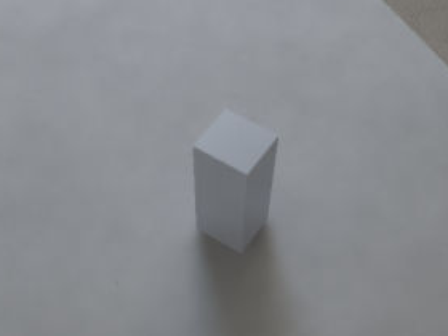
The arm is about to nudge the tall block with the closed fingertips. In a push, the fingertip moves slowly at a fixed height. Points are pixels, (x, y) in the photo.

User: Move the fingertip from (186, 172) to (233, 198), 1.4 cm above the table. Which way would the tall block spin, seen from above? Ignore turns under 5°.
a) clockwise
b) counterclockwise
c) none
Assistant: a
